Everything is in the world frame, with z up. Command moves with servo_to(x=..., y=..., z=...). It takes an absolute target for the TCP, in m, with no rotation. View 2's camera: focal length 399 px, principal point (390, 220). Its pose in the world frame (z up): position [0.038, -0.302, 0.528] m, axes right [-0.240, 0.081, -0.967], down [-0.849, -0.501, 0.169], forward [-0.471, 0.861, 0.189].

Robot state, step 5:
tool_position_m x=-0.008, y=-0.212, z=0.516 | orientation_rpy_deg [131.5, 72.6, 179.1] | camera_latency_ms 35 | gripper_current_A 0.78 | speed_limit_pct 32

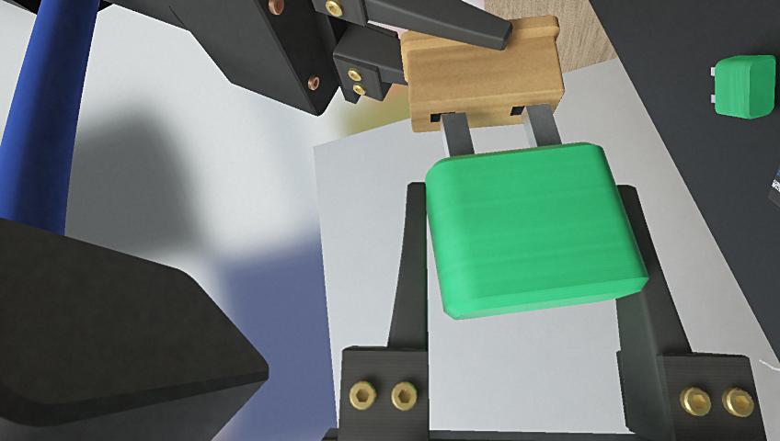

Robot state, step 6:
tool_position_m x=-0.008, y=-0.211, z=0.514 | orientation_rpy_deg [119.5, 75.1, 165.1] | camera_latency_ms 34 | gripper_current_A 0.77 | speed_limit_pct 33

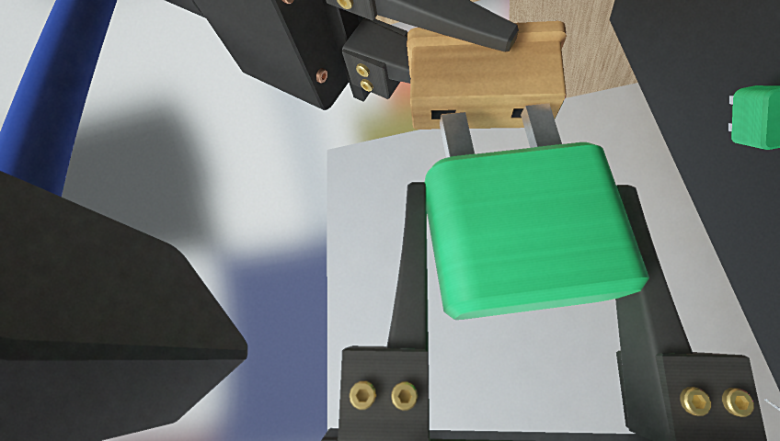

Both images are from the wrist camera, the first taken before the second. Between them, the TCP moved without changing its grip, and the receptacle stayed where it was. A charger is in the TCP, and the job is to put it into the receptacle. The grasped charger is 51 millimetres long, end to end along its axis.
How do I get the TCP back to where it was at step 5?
servo_to(x=-0.008, y=-0.212, z=0.516)
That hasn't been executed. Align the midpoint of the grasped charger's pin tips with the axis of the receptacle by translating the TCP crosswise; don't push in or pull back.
servo_to(x=-0.011, y=-0.208, z=0.516)
